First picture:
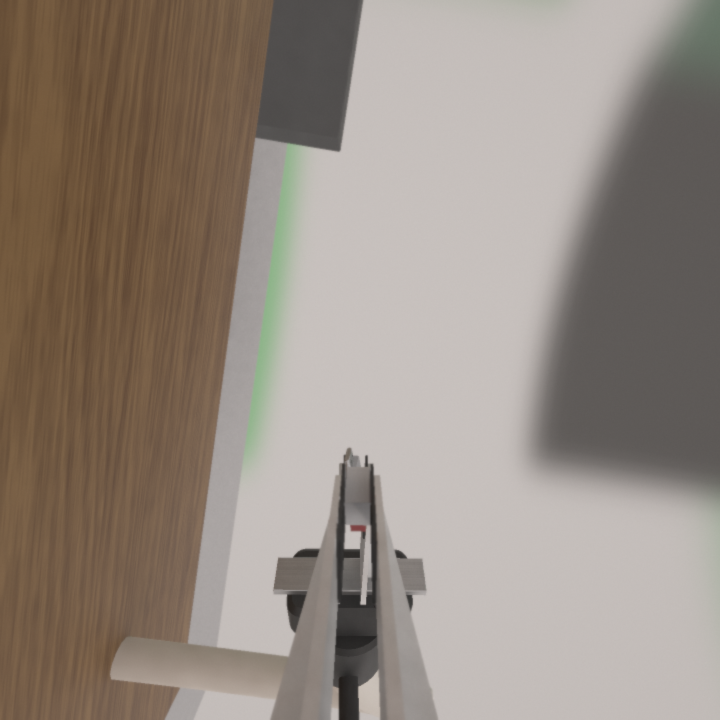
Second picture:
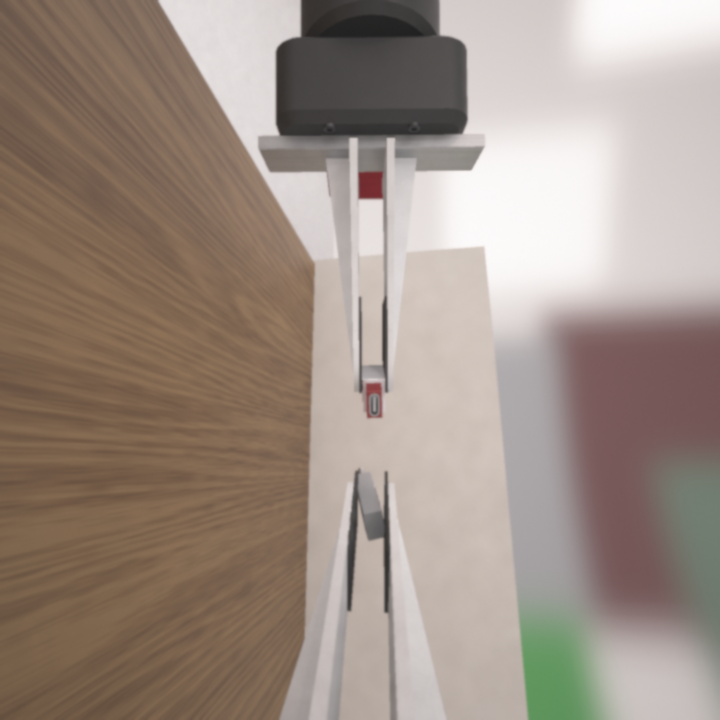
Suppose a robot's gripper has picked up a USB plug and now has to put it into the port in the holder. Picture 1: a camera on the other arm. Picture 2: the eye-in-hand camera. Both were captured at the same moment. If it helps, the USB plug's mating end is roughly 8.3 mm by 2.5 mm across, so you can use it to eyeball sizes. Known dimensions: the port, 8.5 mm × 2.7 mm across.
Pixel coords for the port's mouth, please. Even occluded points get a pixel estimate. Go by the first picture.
(358, 517)
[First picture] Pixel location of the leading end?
(348, 453)
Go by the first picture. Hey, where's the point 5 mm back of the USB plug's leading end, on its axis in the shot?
(349, 461)
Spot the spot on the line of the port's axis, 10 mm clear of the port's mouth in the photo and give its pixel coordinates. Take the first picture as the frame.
(358, 529)
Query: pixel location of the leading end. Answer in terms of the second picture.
(361, 475)
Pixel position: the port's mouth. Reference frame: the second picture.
(374, 405)
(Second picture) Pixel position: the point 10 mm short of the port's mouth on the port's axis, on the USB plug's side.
(375, 417)
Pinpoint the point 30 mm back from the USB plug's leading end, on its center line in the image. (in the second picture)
(373, 521)
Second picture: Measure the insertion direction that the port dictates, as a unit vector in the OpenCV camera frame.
[-0.01, -0.34, 0.94]
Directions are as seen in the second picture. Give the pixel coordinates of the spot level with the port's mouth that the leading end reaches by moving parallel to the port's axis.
(361, 474)
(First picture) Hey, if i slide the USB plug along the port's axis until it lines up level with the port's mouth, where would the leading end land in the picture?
(348, 452)
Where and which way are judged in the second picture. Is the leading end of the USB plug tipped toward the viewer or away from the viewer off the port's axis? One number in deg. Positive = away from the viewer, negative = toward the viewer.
5
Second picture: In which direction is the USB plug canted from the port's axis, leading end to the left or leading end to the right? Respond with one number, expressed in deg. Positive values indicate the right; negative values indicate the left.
-8
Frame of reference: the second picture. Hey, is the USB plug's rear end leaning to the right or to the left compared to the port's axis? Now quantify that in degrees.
Right, 8°
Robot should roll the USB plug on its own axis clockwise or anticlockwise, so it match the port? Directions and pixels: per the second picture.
clockwise
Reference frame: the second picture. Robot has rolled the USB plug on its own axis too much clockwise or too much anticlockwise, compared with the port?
anticlockwise
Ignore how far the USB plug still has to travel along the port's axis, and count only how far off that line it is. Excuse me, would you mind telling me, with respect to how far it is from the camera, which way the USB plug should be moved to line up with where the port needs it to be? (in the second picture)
Nearer the camera
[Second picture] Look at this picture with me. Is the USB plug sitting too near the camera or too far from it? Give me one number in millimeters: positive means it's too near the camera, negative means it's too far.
-32 mm
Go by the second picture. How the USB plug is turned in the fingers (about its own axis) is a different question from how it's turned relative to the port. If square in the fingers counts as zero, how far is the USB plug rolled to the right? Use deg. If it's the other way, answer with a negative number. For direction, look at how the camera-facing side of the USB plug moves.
-9
